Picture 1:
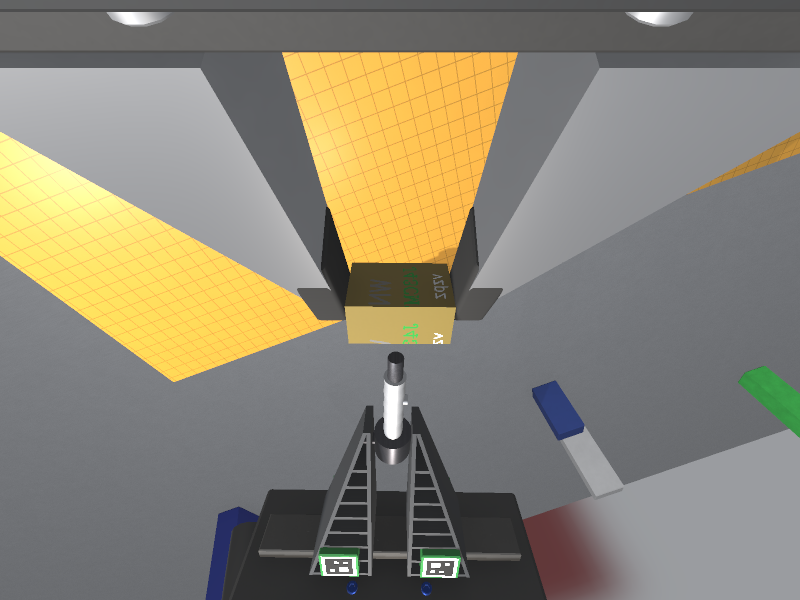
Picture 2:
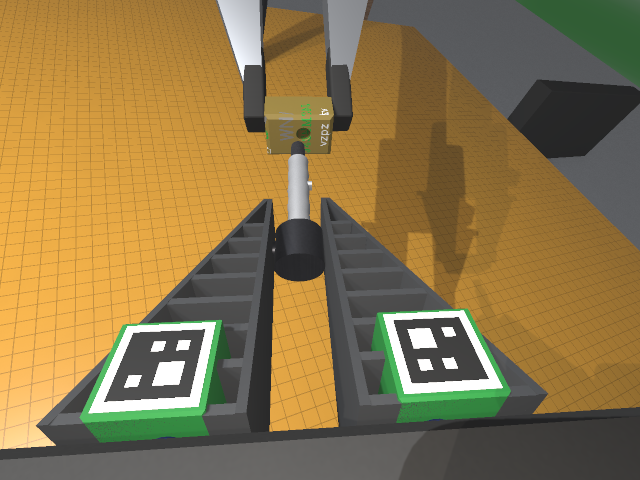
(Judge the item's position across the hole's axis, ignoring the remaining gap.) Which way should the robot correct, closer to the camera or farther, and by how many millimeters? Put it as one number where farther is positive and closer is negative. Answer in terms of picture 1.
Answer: +2 mm
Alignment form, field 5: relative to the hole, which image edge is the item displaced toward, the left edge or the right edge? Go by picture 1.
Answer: Left edge
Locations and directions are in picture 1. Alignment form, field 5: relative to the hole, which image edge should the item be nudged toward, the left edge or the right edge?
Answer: Right edge
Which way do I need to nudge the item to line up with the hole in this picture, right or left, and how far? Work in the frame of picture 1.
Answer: Right, 3 mm
